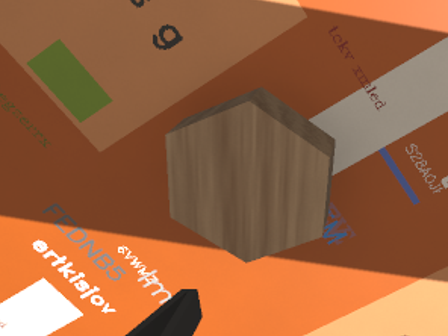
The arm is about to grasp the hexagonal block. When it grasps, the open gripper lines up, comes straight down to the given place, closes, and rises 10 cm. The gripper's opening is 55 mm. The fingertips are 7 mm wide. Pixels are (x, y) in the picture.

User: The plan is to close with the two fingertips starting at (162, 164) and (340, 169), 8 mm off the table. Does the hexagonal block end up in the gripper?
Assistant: Yes
